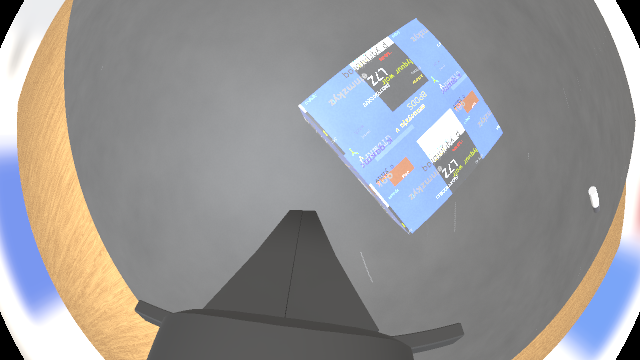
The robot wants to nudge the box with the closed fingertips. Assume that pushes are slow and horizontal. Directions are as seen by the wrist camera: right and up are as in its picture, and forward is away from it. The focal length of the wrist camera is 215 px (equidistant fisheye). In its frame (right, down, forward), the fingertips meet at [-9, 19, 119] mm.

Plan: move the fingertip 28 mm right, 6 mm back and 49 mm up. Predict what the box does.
It slides, and turns clockwise by about 10° (seen from above).

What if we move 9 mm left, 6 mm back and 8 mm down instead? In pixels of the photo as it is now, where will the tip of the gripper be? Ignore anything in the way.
[284, 229]
